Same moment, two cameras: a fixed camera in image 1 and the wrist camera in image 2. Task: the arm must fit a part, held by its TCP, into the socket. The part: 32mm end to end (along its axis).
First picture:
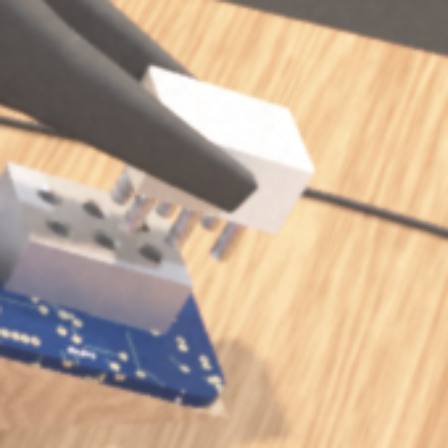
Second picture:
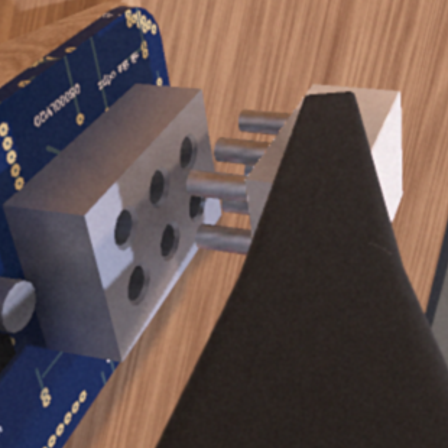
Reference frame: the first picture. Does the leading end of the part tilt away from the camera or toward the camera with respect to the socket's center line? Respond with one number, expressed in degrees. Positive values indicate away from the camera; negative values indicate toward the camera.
0
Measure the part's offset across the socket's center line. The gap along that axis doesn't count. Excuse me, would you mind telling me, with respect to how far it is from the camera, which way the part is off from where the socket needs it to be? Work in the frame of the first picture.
Too far from the camera
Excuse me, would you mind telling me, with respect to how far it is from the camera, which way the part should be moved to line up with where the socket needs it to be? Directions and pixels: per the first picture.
Nearer the camera
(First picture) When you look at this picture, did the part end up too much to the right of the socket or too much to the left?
right
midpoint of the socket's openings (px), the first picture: x=100, y=224
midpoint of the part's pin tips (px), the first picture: x=168, y=227
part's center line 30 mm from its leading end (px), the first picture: x=226, y=127
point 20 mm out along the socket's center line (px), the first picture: x=139, y=157
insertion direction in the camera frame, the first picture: [-0.44, 0.79, 0.43]
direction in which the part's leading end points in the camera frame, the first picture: [-0.43, 0.79, 0.44]
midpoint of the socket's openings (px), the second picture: x=165, y=214
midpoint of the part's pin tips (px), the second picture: x=222, y=175
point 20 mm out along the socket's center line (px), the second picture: x=267, y=227
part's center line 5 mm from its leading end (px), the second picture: x=246, y=178
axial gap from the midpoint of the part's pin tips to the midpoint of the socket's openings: 5 mm
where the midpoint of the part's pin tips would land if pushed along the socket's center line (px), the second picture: x=201, y=173
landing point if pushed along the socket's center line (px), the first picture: x=158, y=243
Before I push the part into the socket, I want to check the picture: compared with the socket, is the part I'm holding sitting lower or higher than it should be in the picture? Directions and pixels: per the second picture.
higher
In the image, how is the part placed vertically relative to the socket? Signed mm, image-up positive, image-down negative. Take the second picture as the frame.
+9 mm
